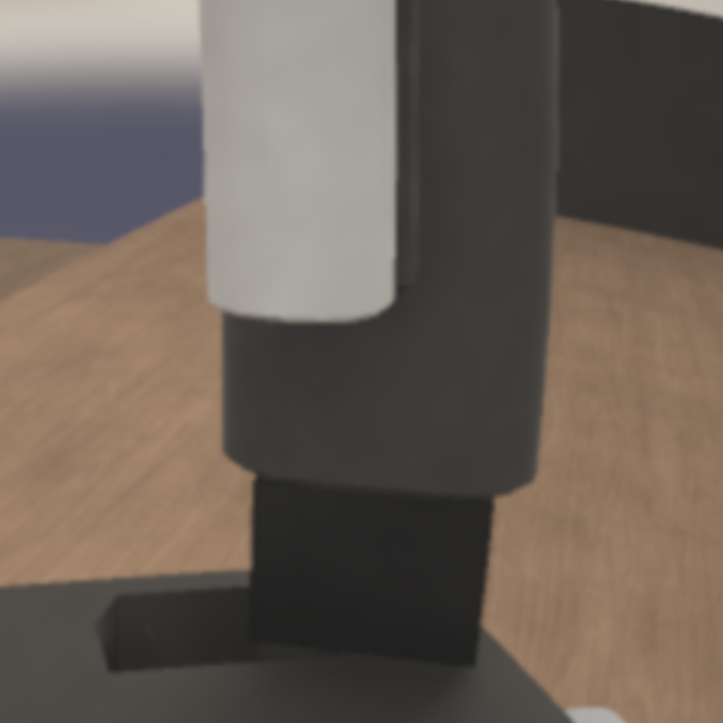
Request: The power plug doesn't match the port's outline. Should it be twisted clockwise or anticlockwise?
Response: anticlockwise

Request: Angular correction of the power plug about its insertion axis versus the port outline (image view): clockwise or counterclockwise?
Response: counterclockwise

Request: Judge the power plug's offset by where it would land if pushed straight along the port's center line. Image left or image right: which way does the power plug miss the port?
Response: Image right

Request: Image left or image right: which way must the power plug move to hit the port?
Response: Image left
